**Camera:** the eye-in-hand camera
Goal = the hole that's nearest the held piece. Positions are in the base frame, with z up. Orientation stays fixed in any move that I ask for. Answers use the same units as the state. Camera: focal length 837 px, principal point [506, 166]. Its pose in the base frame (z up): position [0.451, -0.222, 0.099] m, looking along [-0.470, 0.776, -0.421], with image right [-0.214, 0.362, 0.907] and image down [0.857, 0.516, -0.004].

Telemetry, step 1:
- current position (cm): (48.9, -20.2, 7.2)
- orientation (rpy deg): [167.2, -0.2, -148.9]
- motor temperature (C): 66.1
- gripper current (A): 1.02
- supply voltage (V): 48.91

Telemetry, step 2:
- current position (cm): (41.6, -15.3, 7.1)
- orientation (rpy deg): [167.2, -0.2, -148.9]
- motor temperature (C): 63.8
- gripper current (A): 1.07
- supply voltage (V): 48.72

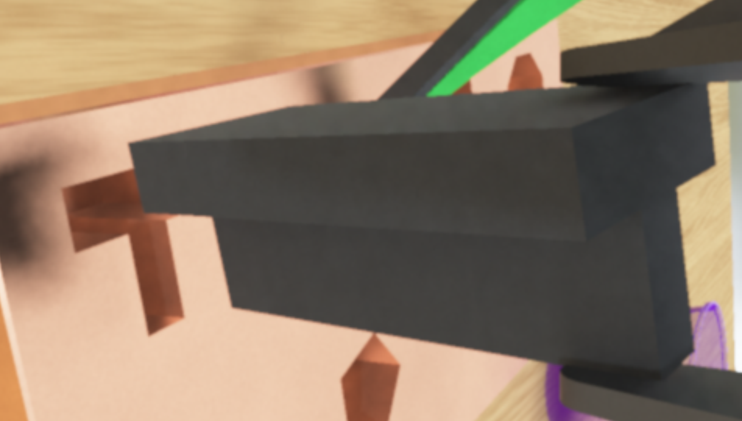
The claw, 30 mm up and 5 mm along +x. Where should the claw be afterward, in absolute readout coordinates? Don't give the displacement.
(42.1, -15.3, 10.1)
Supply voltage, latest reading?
48.72 V
